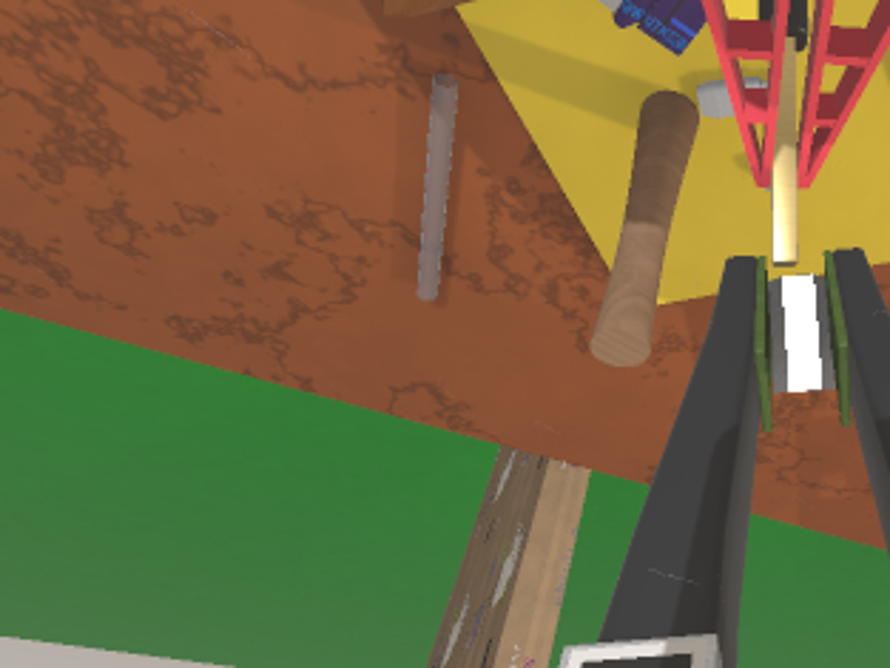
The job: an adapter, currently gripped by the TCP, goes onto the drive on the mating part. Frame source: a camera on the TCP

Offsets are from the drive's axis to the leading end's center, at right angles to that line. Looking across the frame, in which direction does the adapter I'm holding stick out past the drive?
To the right.
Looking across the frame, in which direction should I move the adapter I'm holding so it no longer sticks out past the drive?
To the left.
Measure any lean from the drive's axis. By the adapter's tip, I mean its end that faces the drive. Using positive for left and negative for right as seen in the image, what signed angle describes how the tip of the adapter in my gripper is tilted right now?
3°
